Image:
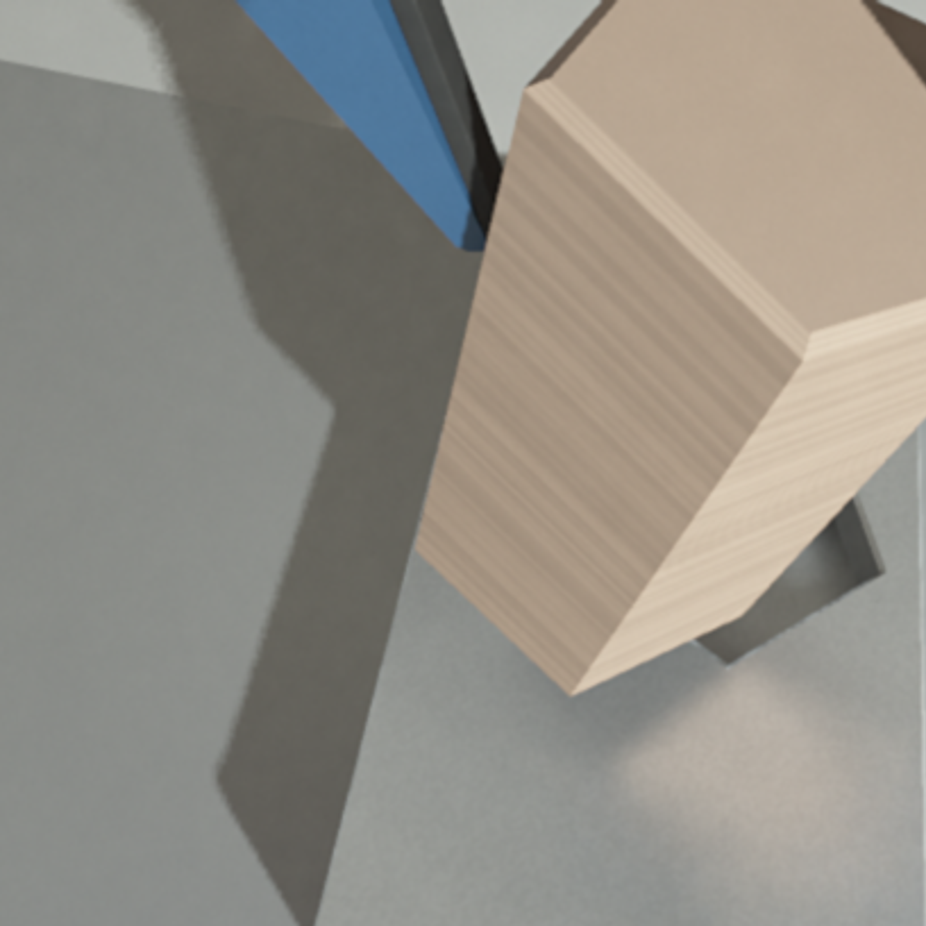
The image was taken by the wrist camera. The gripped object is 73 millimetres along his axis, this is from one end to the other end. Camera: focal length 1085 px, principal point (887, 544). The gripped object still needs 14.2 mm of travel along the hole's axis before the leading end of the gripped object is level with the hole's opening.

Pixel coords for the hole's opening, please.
(739, 526)
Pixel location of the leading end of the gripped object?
(592, 542)
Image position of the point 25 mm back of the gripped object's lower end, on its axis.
(645, 445)
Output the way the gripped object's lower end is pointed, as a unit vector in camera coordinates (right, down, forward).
[-0.44, 0.41, 0.80]
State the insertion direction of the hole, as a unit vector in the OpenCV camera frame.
[-0.05, 0.50, 0.86]
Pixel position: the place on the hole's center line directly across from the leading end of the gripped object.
(732, 470)
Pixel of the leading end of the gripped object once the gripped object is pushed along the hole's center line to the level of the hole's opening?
(611, 594)
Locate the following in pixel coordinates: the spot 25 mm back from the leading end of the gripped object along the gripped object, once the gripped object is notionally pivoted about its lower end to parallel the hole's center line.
(550, 422)
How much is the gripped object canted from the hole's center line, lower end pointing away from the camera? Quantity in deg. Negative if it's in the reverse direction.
10
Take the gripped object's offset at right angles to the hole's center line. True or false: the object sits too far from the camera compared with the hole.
False
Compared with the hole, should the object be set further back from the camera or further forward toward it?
Further back
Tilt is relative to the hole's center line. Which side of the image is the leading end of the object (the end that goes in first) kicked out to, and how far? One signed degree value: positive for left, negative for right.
21°
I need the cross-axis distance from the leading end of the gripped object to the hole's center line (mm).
20.2
